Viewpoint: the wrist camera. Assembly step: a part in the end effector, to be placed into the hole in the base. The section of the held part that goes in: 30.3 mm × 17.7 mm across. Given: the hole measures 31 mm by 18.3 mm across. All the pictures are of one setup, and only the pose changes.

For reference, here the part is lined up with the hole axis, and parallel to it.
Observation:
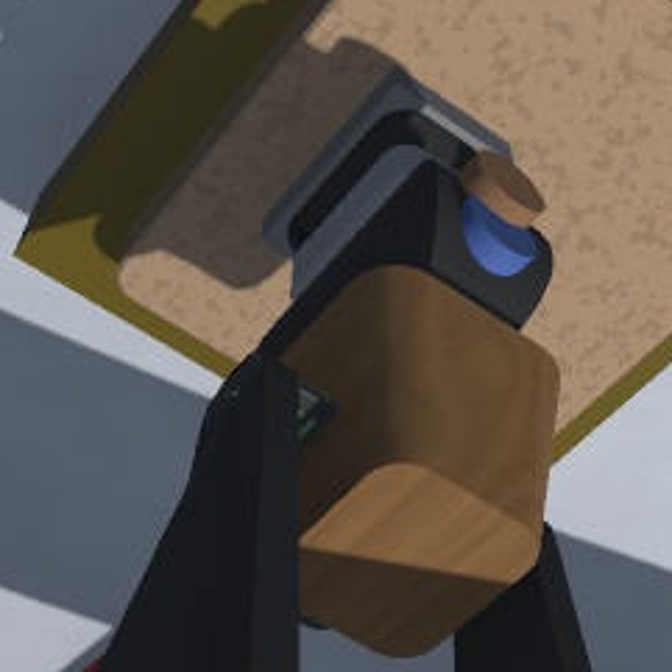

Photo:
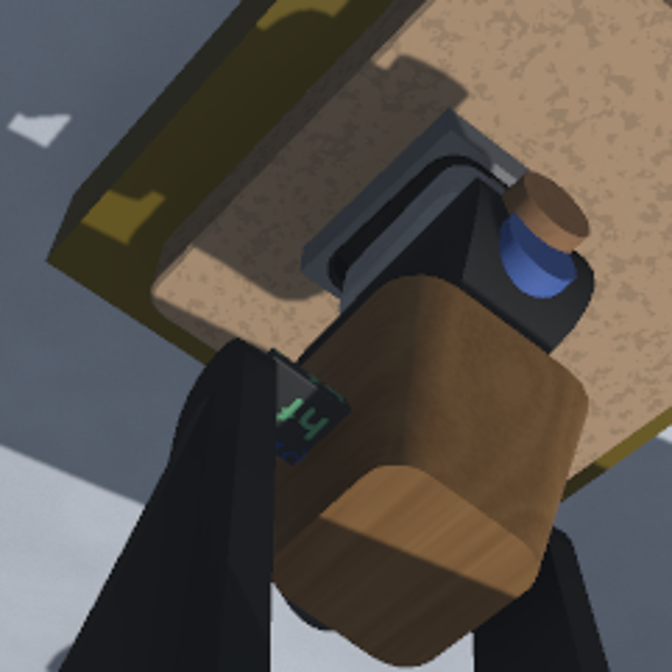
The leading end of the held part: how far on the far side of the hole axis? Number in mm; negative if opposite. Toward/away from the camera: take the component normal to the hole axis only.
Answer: -1.8

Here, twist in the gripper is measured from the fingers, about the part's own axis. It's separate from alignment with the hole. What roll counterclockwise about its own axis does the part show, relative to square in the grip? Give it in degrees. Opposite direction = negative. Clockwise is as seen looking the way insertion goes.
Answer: 0

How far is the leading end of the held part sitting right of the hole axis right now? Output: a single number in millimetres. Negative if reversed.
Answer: 1.8

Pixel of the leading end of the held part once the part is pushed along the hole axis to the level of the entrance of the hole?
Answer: (439, 235)

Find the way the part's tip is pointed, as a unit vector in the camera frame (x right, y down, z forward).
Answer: [0.19, -0.43, 0.88]

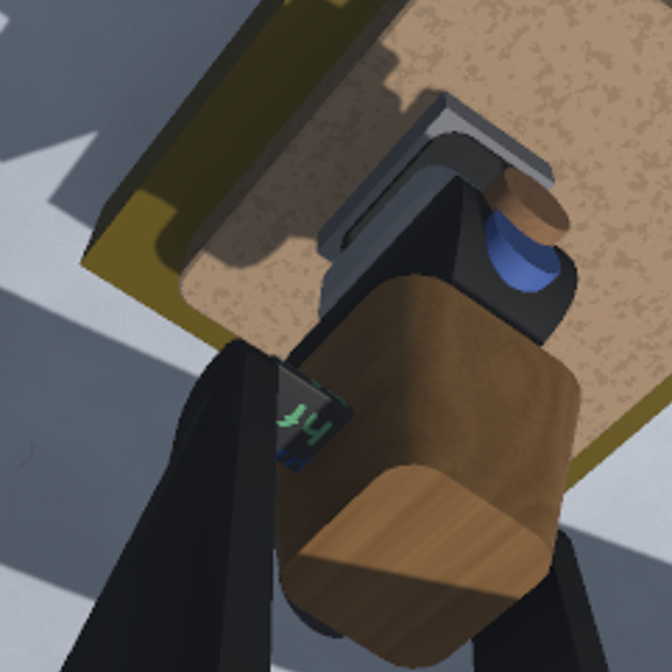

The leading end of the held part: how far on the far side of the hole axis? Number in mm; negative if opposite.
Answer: -5.8

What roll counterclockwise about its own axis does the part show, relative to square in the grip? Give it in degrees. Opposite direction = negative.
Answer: 0

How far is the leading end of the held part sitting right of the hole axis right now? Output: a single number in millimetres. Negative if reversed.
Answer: -3.2

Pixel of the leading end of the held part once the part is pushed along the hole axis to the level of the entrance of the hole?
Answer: (412, 191)

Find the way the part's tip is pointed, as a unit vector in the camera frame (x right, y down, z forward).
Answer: [0.11, -0.42, 0.90]

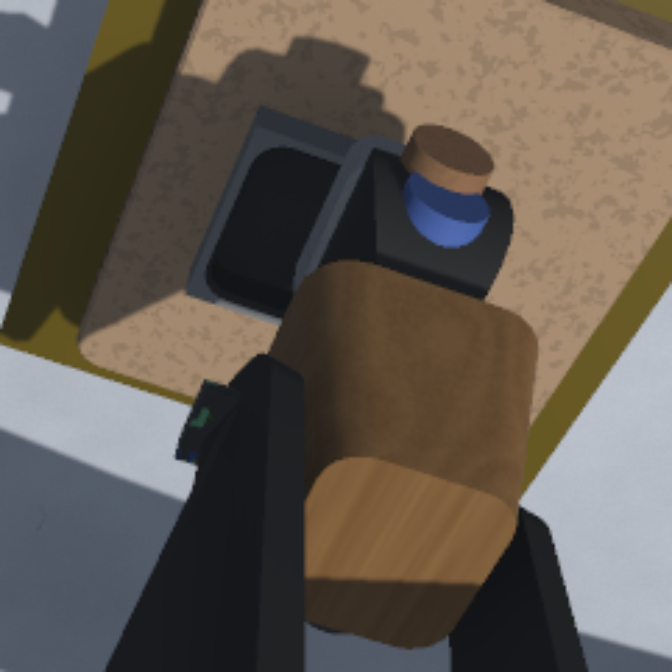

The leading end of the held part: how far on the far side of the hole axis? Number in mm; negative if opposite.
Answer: -9.2

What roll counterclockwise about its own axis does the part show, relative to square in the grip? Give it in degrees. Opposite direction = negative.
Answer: 16

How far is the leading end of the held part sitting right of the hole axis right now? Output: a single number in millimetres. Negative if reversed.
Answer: 14.1

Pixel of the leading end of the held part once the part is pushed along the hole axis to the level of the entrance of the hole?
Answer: (374, 194)

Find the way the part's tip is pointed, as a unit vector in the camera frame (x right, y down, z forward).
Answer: [0.06, -0.46, 0.88]

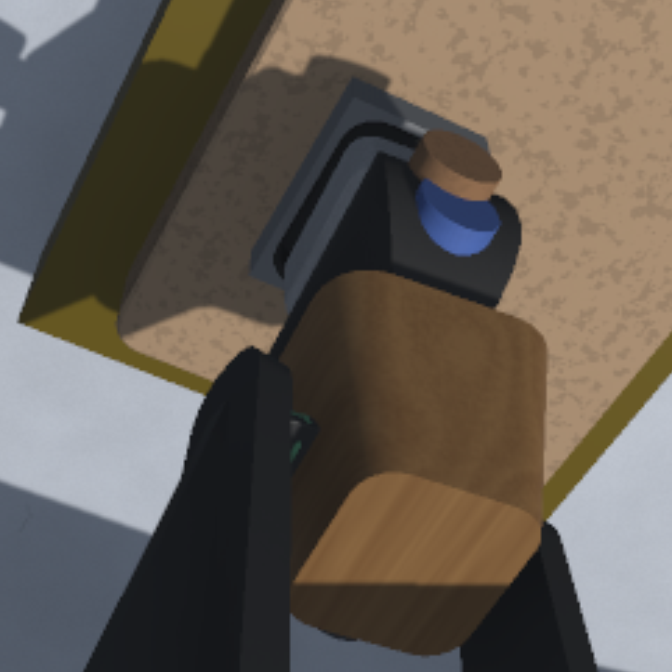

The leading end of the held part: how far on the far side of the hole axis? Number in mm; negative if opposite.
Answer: 0.0

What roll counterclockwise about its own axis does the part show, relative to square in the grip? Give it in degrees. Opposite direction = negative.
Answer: 12

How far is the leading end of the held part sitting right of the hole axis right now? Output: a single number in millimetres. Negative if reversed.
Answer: 0.0

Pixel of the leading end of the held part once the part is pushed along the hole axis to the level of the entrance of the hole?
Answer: (366, 219)

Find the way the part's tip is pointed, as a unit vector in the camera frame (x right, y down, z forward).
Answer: [-0.01, -0.49, 0.87]
